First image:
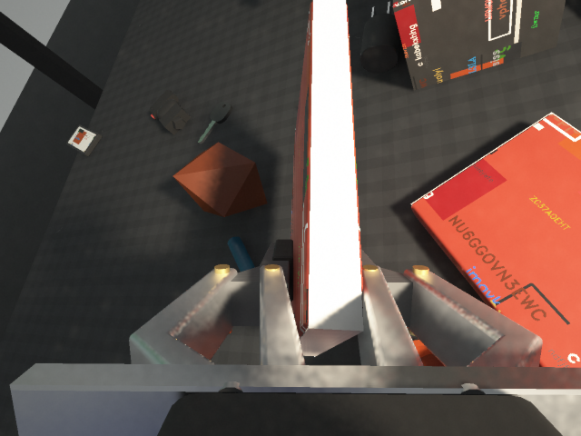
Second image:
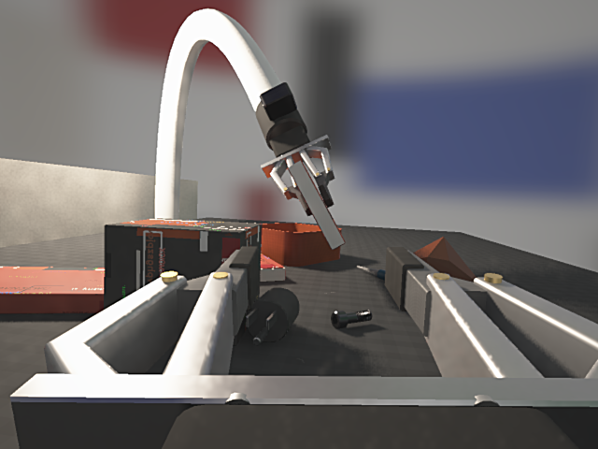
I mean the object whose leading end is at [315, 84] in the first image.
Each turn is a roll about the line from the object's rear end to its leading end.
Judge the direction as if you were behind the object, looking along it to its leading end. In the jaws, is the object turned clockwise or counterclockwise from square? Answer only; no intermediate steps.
clockwise
